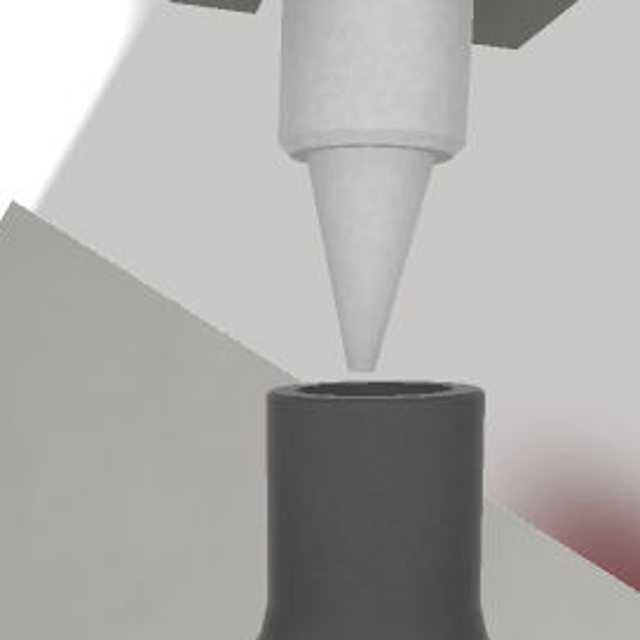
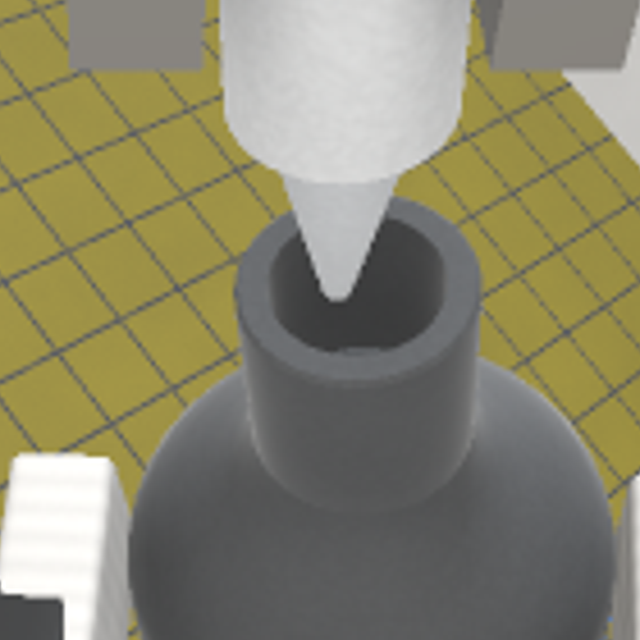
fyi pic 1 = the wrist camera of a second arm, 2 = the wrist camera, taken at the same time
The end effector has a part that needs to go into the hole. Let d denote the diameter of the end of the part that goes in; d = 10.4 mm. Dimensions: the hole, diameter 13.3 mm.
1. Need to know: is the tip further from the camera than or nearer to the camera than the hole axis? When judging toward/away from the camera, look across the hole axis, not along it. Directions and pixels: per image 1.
Nearer

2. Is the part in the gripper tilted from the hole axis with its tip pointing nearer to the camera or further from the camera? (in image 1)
Nearer
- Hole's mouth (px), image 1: x=374, y=388
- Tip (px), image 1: x=361, y=372
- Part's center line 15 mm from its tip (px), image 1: x=369, y=186
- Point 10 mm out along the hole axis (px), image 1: x=375, y=267
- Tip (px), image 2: x=337, y=288
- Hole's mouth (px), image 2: x=356, y=282
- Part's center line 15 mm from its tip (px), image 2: x=340, y=137
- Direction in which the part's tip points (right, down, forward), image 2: [0.08, 0.59, 0.81]
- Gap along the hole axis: 1.6 mm
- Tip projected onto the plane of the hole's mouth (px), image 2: x=337, y=301
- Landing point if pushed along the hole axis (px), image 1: x=361, y=391
